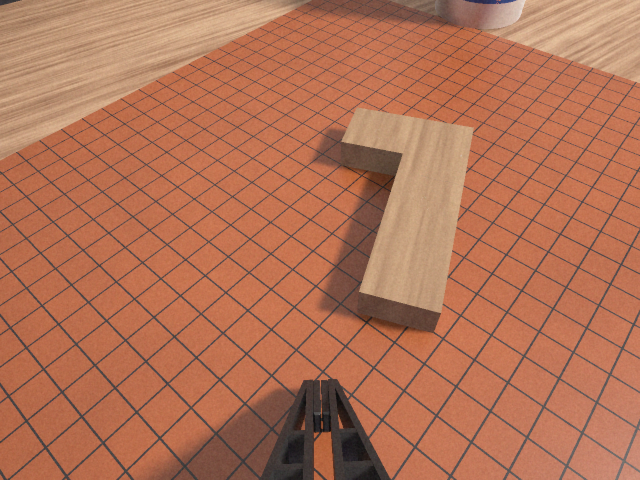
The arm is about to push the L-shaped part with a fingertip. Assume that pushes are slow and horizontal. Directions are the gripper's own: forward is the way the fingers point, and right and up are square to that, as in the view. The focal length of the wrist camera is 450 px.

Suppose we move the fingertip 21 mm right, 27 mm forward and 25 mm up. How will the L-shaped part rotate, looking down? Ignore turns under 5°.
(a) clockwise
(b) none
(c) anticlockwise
b

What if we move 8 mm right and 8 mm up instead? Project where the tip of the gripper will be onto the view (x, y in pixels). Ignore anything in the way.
(348, 360)
